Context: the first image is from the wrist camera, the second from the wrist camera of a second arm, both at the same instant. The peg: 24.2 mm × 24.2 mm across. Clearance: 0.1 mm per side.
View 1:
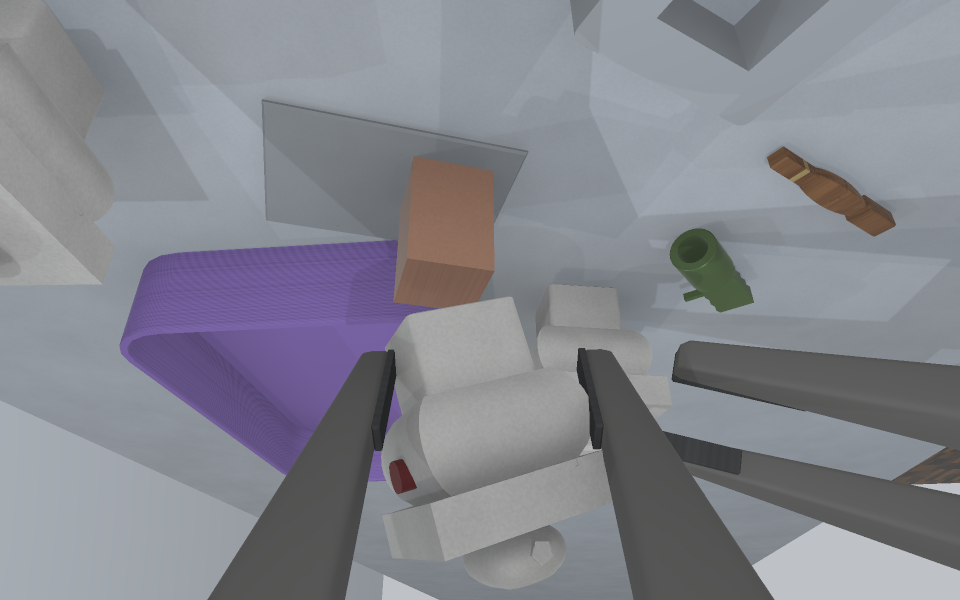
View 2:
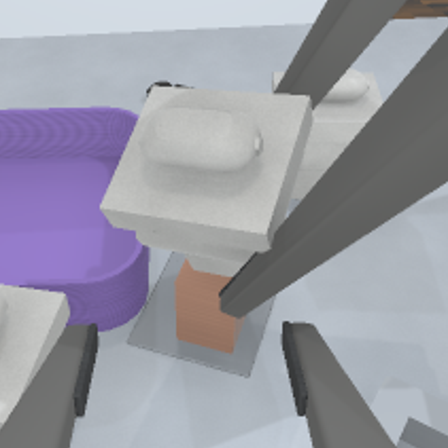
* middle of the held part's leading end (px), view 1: (446, 322)
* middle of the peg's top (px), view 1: (441, 287)
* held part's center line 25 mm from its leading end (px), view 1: (472, 415)
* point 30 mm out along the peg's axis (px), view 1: (438, 385)
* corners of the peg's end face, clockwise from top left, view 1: (406, 258), (494, 271), (472, 312), (393, 302)
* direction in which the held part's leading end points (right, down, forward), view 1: [-0.28, -0.92, 0.26]
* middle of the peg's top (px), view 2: (214, 267)
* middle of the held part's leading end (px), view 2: (239, 242)
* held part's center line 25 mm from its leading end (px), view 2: (224, 204)
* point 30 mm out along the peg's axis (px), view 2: (217, 208)
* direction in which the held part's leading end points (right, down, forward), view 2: [0.27, 0.43, 0.86]
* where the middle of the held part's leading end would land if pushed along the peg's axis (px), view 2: (236, 272)
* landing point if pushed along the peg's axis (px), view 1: (447, 271)

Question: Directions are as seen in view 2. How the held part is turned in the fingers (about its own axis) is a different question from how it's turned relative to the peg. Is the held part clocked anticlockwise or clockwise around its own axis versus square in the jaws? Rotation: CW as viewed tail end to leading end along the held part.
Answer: clockwise

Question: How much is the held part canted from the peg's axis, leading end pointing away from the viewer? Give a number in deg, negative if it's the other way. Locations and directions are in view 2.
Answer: 16.8

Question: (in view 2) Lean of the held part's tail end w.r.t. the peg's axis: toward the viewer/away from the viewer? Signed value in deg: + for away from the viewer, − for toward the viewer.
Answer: -16.8

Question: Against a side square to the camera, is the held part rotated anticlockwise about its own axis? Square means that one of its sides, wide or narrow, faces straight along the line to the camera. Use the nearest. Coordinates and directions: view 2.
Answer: no

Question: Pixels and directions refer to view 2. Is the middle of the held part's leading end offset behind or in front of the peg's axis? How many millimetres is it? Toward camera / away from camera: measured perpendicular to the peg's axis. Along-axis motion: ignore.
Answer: 1.9 mm in front

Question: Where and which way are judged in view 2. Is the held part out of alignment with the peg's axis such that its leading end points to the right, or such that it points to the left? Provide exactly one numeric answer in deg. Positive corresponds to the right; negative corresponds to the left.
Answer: 13.5

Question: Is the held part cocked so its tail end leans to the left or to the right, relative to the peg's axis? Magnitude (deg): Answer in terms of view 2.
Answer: 13.5 degrees left
